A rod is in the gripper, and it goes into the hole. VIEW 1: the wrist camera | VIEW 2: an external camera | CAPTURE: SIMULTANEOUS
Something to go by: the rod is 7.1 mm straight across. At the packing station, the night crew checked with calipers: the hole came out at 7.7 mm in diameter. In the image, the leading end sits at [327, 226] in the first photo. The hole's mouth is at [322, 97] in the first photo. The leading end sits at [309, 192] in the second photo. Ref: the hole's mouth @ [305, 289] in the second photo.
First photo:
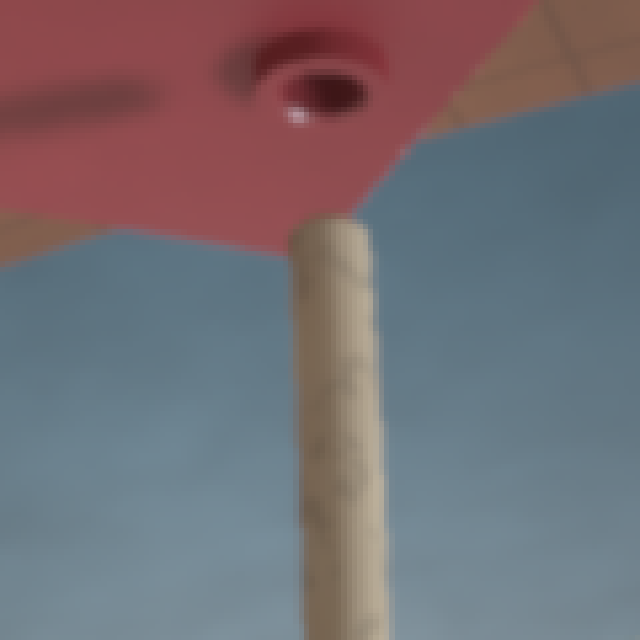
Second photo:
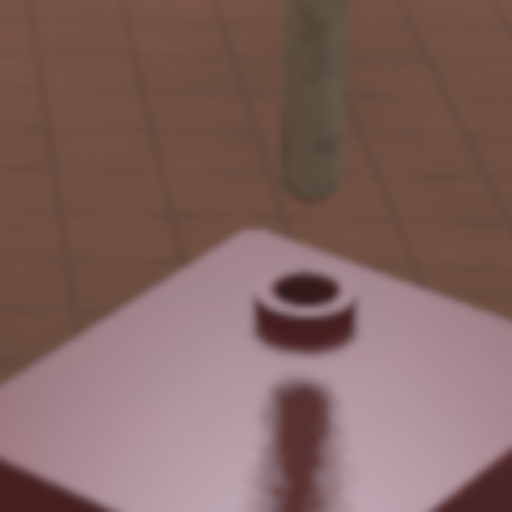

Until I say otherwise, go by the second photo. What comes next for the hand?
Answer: It's lined up and straight, so slide it straight in.
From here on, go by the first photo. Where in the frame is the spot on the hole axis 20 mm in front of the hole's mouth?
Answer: [333, 287]
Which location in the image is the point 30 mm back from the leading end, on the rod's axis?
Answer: [343, 543]
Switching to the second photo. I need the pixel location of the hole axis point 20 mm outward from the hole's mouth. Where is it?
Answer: [311, 146]
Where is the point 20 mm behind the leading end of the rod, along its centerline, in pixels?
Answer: [315, 42]
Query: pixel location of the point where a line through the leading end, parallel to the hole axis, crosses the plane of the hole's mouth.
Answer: [306, 290]
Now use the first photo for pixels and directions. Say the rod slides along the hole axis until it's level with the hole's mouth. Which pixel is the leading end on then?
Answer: [319, 97]
